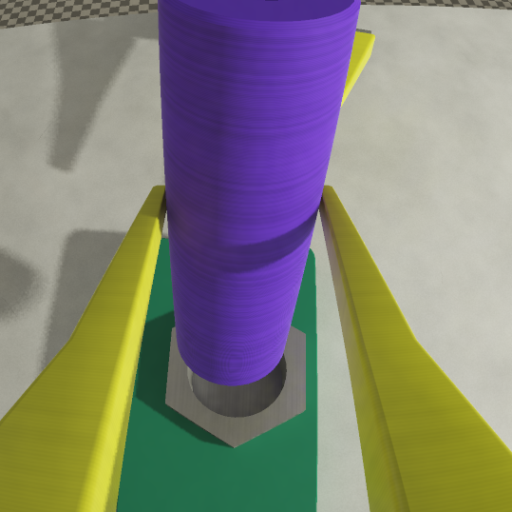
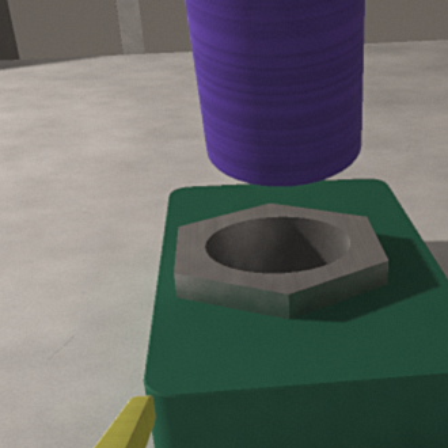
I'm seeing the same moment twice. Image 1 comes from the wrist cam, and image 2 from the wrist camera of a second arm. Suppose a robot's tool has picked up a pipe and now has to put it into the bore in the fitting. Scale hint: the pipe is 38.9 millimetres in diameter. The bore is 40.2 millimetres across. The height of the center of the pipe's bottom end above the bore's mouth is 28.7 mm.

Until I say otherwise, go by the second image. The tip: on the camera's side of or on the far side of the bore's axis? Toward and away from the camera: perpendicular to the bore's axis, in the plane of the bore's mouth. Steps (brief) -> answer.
The second image: tip at [284, 143], bore at [278, 242]
The first image: tip at [231, 337], bore at [237, 369]
Let g be the gap along the axis, d the offset away from the second image's camera, and s the offset to the right in the second image
s ≈ 2.7 mm
In the second image it looks 24.4 mm out along the axis: 0.92 g + 0.38 d = 24.4
In the first image it looks 11.7 mm out along the axis: 0.22 g - 0.97 d + 0.11 s = 11.7
Solving: g = 28.7 mm, d = -5.2 mm
=> camera's side
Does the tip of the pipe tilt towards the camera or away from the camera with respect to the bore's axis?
away
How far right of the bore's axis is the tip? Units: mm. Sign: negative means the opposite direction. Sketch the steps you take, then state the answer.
Tip at [284, 143], bore at [278, 242]
Gap along the axis ≈ 28.7 mm
Pushed straight in, it lands at [288, 250]
Its miss has a component of 9.7 px right
Scale that way ≈ 3.65 px/mm
Offset = 9.7 / 3.65 = 2.7 mm
=> 2.7
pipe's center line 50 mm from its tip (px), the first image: [238, 248]
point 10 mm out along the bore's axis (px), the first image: [236, 363]
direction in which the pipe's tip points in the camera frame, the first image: [-0.06, 0.75, 0.66]
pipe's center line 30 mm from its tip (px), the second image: [276, 21]
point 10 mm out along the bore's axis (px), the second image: [276, 208]
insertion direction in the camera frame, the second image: [0.00, 0.85, 0.53]
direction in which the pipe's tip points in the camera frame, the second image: [0.01, 0.69, 0.73]
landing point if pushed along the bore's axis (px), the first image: [232, 356]
